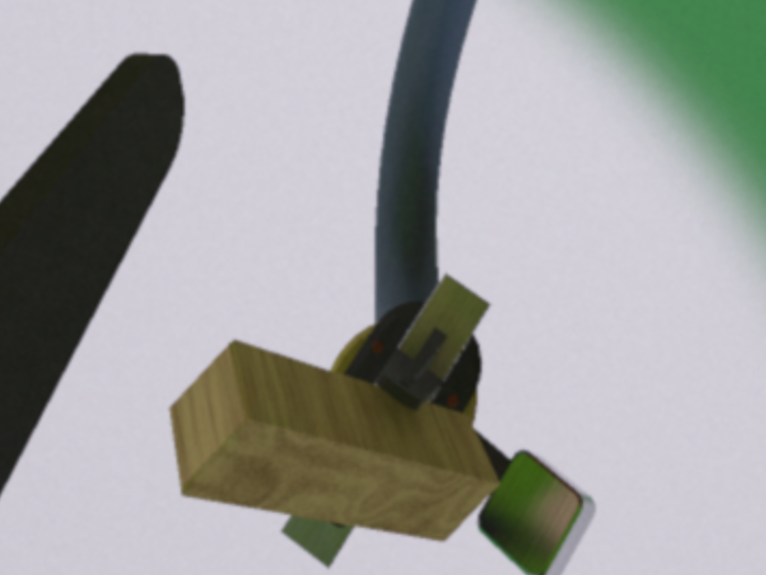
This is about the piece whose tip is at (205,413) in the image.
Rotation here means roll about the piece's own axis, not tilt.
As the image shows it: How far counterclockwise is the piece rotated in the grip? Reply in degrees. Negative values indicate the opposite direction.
-21
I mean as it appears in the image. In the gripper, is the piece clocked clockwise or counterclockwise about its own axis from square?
Clockwise
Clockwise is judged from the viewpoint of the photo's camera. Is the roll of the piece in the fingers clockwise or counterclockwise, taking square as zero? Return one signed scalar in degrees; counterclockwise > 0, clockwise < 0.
-21
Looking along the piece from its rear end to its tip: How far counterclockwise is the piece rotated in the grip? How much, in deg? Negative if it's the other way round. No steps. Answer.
21
